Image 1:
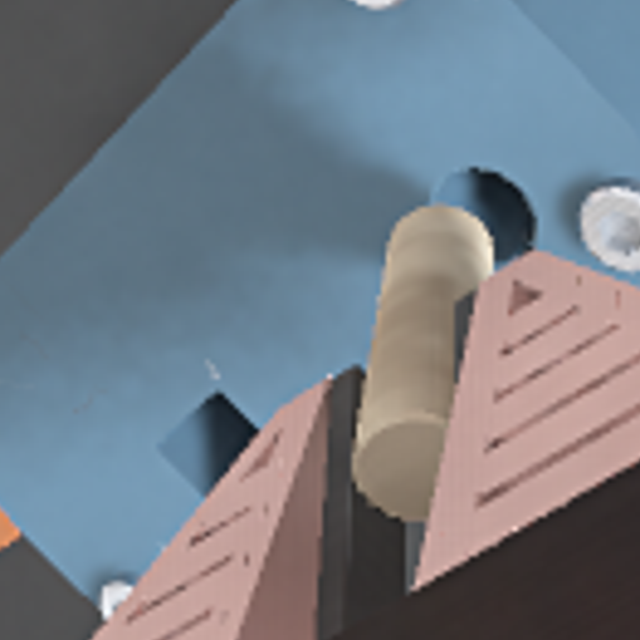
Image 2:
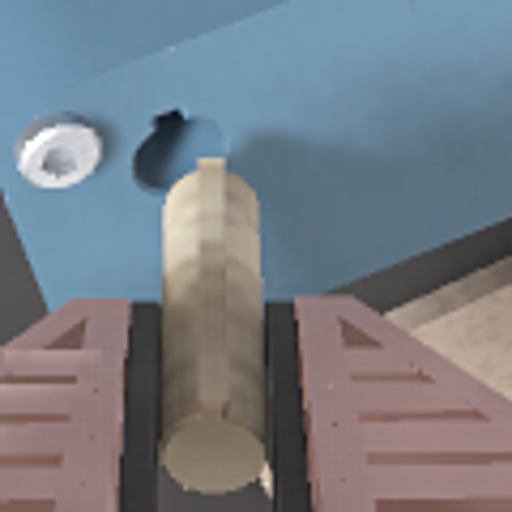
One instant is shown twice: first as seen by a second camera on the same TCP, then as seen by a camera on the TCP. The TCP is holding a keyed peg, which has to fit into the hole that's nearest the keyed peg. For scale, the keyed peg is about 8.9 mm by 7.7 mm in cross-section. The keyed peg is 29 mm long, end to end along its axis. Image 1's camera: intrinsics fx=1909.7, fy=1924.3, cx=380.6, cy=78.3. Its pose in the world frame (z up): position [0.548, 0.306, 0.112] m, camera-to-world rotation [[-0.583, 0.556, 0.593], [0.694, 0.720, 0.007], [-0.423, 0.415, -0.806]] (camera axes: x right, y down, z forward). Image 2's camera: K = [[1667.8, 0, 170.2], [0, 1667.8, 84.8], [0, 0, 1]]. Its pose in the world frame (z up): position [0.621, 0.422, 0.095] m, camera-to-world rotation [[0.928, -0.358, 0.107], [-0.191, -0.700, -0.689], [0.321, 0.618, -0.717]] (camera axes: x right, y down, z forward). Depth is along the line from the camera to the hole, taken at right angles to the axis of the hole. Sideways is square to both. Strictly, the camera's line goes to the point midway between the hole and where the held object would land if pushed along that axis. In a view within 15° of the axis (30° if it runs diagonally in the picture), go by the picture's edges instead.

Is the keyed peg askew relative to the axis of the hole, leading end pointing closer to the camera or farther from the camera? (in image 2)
farther
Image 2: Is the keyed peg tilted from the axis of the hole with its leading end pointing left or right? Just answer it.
right
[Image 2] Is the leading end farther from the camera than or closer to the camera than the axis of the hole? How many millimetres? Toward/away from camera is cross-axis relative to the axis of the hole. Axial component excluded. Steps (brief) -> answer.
Image 2: leading end at [211, 204], hole at [181, 157]
Image 1: leading end at [440, 250], hole at [482, 218]
Let g be the gap along the axis, d the offset away from image 2's camera, and s the offset to the right in image 2
s ≈ 0.5 mm
In image 2 it looks 4.6 mm out along the axis: 0.73 g + 0.69 d = 4.6
In image 1 it looks -1.0 mm across the axis (right is positive): -1.0 d - 0.02 s = -1.0
Solving: g = 5.4 mm, d = 1.0 mm
Answer: farther, 1.0 mm
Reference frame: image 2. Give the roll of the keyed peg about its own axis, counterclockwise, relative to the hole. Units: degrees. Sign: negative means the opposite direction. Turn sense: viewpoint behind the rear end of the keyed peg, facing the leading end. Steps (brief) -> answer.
Across its leading end, its midline runs from [170, 204] to [252, 204]
Matched to the hole, that would run from [171, 211] to [251, 197]
So it's rolled about 12° clockwise
Answer: -12
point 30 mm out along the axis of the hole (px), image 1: [301, 446]
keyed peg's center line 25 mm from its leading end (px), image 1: [419, 435]
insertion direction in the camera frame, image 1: [0.42, -0.42, 0.81]
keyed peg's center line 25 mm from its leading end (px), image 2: [213, 417]
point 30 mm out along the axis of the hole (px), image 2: [316, 427]
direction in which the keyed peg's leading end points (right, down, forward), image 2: [0.01, -0.54, 0.84]
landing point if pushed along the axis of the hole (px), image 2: [189, 161]
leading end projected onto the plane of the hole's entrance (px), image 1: [469, 215]
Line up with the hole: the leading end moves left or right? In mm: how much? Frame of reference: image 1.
right, 0.9 mm
